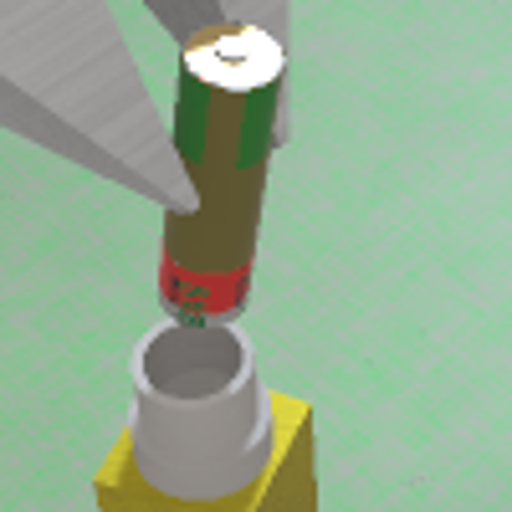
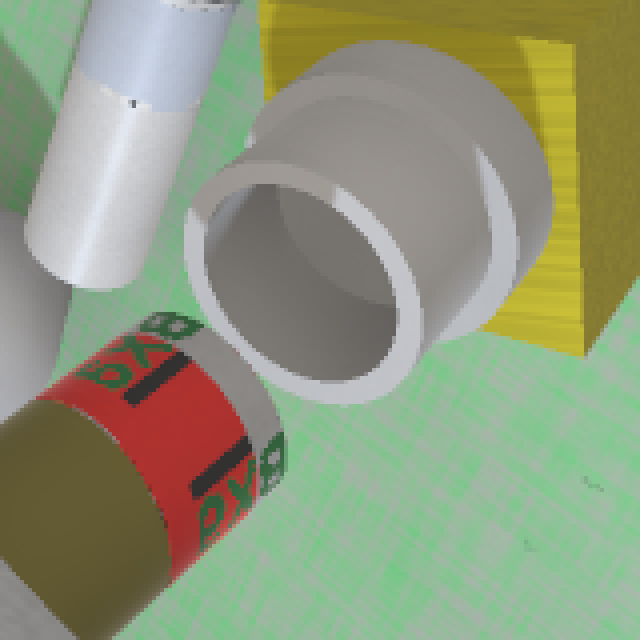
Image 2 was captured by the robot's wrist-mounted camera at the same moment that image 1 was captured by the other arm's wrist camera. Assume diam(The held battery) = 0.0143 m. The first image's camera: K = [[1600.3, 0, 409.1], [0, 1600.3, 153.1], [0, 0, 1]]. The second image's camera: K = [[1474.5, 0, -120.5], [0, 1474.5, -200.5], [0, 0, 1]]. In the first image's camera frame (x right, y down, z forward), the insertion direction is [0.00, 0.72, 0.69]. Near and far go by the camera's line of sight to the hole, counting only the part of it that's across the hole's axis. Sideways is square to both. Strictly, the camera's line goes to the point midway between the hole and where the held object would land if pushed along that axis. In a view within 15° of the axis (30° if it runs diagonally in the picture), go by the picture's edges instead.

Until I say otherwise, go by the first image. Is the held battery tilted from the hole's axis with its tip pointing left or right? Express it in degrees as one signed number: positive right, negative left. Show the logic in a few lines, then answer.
Tip at (202, 295)
50 mm back along its center line: (233, 54)
If it were straight, that would be at (171, 52)
The difference has a component of 60.4 px right
At about 7.38 px/mm, that's 60.4 / 7.38 = 8.2 mm
Its back end leans asin(8.2 / 50) = 9° that way, so its tip points left
Answer: -9
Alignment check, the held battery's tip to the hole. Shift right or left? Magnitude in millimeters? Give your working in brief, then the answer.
Tip at (202, 295), hole at (192, 359)
Gap along the axis ≈ 12.2 mm
Pushed straight in, it lands at (209, 344)
Its miss has a component of 18.0 px right
Scale that way ≈ 6.22 px/mm
Offset = 18.0 / 6.22 = 2.9 mm
Answer: 2.9 mm left
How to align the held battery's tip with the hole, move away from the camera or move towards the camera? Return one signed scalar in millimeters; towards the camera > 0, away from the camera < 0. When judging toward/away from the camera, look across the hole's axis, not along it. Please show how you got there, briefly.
The first image: tip at (202, 295), hole at (192, 359)
The second image: tip at (206, 401), hole at (295, 283)
Let g be the gap along the axis, d the offset away from the first image's camera, and s the offset to the right in the first image
s ≈ 2.9 mm
In the first image it looks 9.7 mm out along the axis: 0.64 g + 0.77 d - 0.01 s = 9.7
In the second image it looks 1.5 mm across the axis (down is positive): 0.95 d - 0.3 s = 1.5
Solving: g = 12.2 mm, d = 2.5 mm
Answer: 2.5
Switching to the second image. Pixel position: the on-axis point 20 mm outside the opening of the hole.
(159, 416)
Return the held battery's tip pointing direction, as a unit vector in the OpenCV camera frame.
[0.76, -0.28, 0.59]
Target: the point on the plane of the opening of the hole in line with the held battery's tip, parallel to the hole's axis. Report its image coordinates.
(285, 321)
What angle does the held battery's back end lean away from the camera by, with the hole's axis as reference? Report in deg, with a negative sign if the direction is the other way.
9
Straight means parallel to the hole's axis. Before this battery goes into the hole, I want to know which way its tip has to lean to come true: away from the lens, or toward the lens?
Away from the lens
